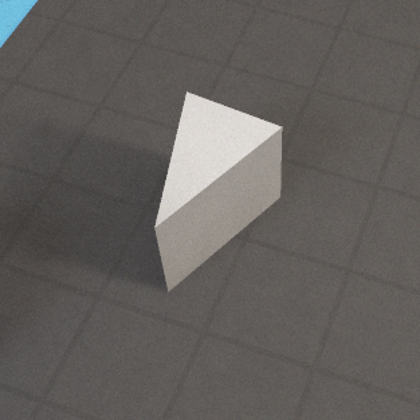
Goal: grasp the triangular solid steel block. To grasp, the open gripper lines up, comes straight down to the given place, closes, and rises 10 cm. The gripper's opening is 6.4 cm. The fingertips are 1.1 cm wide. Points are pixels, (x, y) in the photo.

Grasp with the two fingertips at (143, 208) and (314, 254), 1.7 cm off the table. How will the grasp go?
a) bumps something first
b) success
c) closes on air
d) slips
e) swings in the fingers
b
